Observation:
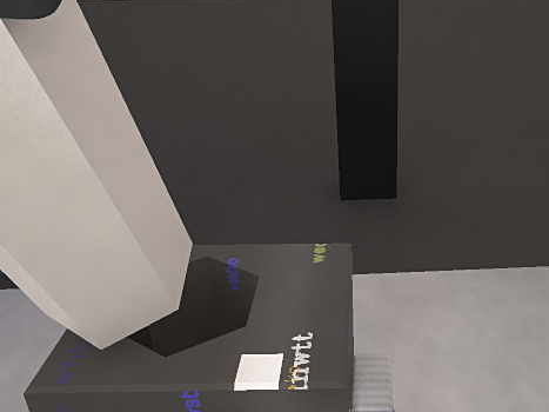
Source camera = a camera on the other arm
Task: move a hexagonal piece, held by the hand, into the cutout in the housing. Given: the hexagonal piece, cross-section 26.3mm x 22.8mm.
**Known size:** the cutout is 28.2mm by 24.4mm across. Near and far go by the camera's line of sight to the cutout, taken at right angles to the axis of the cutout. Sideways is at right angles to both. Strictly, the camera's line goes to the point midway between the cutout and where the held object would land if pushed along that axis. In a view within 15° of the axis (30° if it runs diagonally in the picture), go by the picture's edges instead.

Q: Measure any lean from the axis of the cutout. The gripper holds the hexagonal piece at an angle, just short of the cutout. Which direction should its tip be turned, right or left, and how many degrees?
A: Left, 11 degrees

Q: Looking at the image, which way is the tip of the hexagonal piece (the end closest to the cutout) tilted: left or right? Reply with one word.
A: right

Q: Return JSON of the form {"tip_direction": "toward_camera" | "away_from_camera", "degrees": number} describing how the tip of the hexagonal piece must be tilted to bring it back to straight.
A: {"tip_direction": "toward_camera", "degrees": 21}

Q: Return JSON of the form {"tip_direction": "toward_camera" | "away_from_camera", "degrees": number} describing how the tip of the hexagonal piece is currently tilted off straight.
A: {"tip_direction": "away_from_camera", "degrees": 21}

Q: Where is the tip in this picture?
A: (122, 277)

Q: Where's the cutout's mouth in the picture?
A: (189, 300)

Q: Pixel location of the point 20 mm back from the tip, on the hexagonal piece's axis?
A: (78, 214)

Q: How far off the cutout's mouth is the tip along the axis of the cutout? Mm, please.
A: 7.9 mm

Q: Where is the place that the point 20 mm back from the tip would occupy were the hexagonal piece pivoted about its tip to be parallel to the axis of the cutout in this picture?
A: (101, 180)

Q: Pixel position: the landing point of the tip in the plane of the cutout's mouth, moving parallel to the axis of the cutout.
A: (130, 311)
